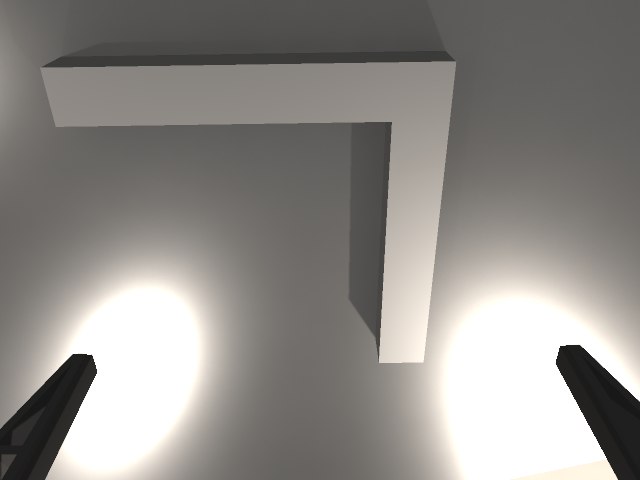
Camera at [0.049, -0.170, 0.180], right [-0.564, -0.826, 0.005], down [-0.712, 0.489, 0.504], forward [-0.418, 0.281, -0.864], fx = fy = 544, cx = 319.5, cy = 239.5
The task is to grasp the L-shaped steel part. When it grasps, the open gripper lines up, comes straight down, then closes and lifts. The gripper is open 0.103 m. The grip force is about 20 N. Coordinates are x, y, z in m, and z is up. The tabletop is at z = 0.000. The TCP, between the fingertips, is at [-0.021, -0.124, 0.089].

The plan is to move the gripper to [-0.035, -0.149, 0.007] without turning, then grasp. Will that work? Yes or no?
Yes

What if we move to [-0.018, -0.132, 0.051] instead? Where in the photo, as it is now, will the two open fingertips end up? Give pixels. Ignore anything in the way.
[154, 246] and [527, 238]
